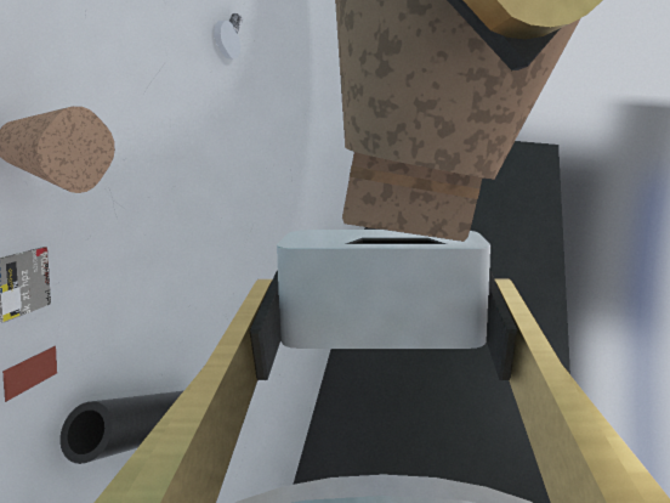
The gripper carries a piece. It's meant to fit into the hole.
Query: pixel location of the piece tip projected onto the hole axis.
(395, 194)
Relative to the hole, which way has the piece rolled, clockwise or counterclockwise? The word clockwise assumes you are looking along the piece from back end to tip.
Counterclockwise
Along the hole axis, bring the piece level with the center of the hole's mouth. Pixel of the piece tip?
(402, 303)
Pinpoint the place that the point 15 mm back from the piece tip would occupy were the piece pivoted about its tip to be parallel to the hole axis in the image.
(404, 114)
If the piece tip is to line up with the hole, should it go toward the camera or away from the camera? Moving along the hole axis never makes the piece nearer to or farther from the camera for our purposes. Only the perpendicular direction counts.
Away
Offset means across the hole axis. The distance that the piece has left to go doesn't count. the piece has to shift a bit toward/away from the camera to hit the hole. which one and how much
away, 36.3 mm
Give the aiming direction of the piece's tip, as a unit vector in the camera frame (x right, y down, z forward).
[-0.19, 0.97, 0.16]
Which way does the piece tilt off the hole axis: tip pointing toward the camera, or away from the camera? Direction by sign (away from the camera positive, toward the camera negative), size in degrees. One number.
-0.5
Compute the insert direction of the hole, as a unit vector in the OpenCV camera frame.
[0.00, 0.99, 0.17]
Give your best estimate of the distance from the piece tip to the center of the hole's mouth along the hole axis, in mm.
10.3 mm
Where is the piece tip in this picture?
(403, 230)
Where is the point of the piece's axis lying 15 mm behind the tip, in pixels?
(427, 117)
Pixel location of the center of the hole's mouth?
(395, 240)
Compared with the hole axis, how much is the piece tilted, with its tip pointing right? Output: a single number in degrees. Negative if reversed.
-11.1
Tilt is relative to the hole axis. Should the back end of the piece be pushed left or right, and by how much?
Left, 11.1°
